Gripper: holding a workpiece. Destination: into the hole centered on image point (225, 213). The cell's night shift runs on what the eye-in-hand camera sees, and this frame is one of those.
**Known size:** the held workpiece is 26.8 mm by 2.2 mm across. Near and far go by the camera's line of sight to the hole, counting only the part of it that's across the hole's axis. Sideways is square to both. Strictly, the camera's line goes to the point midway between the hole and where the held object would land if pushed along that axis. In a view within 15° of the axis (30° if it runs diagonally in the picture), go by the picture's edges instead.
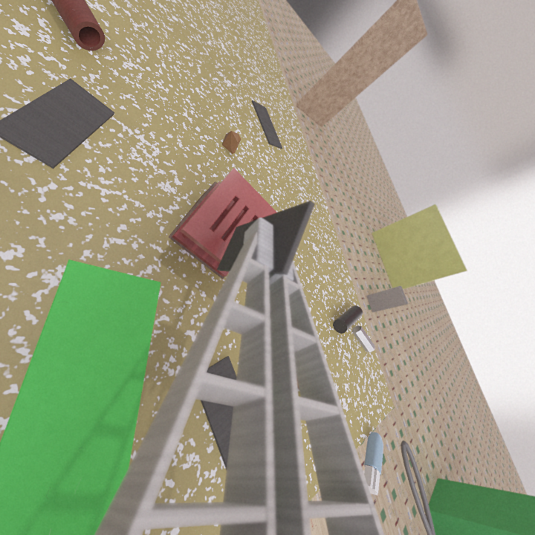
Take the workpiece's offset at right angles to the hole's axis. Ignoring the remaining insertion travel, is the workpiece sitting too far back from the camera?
No.

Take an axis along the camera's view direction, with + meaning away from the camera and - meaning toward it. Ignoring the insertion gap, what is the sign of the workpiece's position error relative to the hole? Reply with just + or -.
-

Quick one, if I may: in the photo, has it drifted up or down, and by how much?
Down, 19.4 mm

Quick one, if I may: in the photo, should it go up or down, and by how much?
Up, 19.4 mm

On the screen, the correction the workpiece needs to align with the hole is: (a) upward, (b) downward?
(a) upward

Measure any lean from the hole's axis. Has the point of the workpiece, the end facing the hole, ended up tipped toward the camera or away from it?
Away from it

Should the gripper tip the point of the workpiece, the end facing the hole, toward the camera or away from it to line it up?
Toward the camera

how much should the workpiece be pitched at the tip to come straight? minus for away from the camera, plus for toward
+2°

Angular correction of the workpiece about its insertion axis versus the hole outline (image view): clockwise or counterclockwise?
clockwise

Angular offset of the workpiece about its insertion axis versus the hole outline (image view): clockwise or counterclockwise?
counterclockwise
